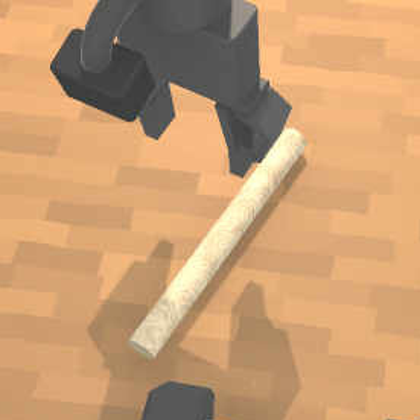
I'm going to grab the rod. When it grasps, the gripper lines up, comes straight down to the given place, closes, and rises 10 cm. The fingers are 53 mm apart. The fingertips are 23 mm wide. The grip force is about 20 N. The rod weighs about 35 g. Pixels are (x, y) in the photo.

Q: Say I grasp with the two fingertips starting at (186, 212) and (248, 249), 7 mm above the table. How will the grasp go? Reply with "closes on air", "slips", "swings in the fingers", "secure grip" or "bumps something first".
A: secure grip
